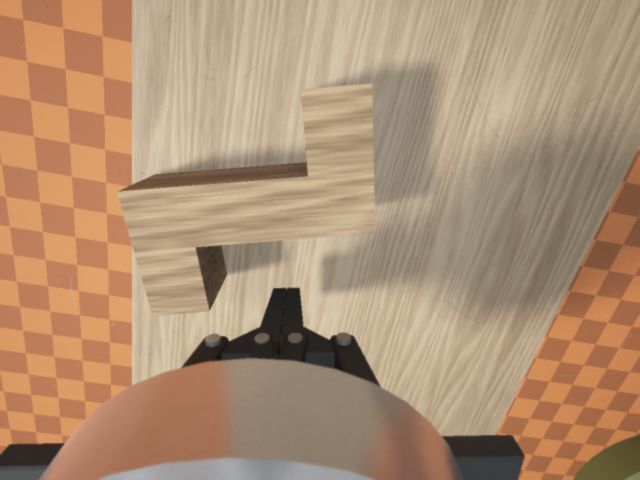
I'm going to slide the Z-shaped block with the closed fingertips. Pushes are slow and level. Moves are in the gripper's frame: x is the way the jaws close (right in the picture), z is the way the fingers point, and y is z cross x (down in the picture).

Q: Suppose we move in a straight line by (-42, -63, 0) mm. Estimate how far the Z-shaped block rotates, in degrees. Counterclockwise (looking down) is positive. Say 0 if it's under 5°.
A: -36

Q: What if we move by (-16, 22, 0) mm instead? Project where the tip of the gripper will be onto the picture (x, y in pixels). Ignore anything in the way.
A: (251, 350)

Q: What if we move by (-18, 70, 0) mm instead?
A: (253, 430)

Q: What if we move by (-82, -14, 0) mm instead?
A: (82, 280)

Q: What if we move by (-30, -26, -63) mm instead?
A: (137, 360)
